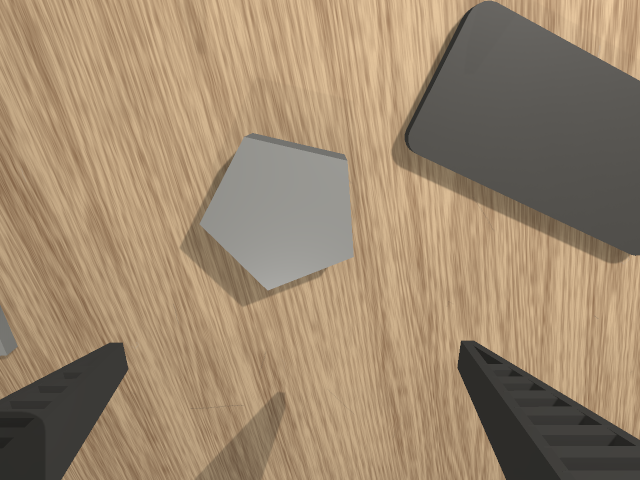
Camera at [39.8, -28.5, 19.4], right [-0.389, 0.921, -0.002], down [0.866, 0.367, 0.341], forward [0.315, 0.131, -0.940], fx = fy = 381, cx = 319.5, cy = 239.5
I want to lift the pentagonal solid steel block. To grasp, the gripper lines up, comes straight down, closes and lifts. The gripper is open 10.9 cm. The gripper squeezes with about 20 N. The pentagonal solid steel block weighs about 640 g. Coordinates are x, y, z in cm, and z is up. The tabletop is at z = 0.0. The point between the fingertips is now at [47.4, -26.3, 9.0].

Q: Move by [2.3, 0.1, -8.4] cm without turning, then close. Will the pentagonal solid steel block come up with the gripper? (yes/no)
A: no

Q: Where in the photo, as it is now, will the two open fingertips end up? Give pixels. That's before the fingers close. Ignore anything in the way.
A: [190, 293] and [387, 292]

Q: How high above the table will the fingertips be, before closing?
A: 0.6 cm
